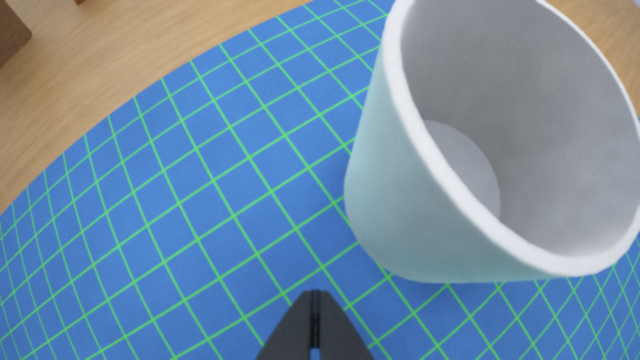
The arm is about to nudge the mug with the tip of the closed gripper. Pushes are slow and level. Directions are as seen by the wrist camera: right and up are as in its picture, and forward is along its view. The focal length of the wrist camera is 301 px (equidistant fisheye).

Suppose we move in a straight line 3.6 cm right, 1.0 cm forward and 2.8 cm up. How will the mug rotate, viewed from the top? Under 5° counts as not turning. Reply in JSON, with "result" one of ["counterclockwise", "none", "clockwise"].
{"result": "none"}
